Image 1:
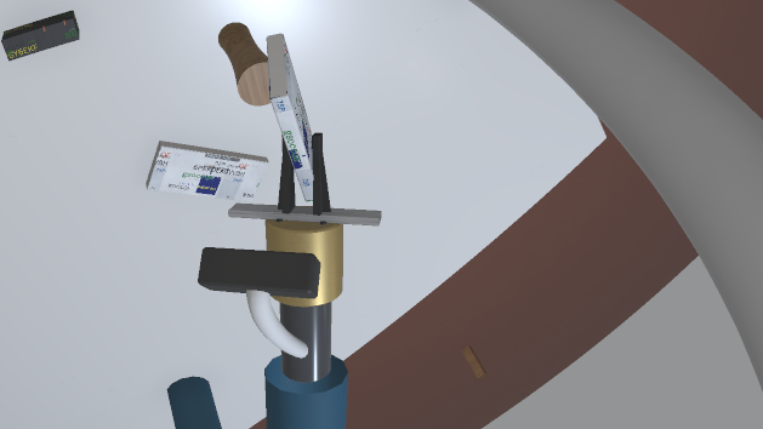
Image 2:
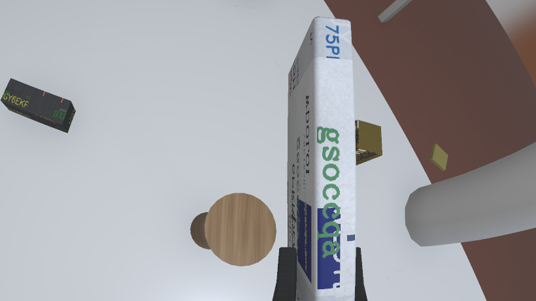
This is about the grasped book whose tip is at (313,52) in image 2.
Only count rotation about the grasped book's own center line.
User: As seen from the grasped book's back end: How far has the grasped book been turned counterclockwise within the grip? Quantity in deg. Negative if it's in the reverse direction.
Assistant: -12
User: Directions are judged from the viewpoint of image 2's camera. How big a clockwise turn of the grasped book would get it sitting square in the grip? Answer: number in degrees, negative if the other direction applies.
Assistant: -12
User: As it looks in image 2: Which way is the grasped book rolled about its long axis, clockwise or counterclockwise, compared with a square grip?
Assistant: Clockwise
